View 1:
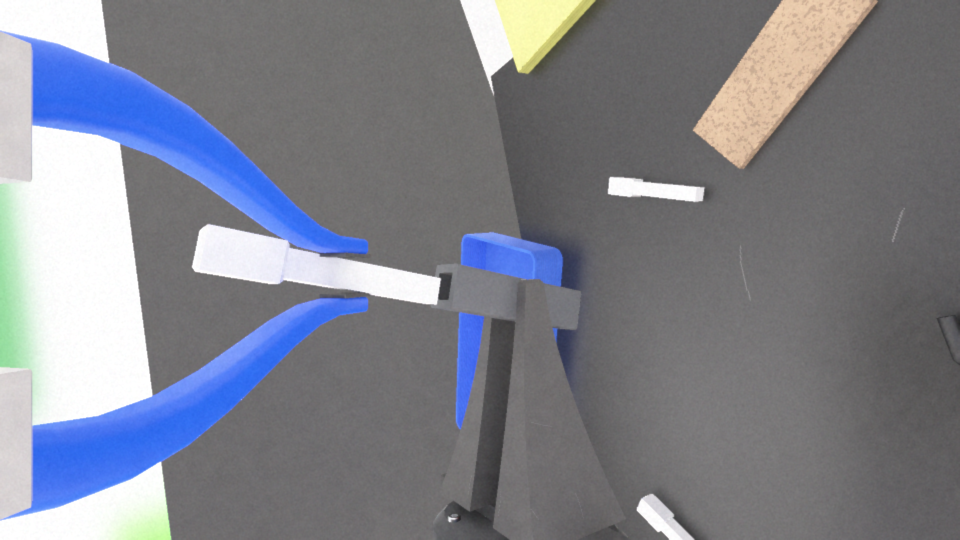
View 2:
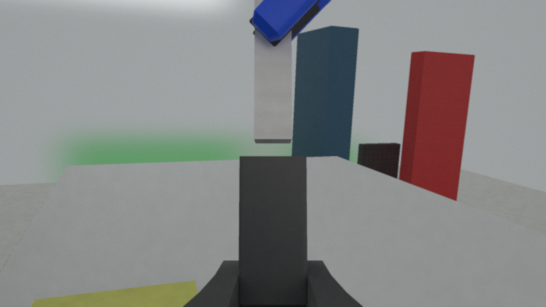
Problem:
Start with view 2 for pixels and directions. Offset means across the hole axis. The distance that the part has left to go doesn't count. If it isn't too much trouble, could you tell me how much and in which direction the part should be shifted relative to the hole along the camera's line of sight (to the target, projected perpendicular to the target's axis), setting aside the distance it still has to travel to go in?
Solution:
2.4 mm away from the camera
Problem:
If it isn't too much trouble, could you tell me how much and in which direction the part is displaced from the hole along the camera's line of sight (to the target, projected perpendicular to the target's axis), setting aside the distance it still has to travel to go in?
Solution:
2.4 mm toward the camera
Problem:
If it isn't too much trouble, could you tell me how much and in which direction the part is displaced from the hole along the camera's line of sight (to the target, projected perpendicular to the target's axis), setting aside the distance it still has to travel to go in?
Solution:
2.4 mm toward the camera
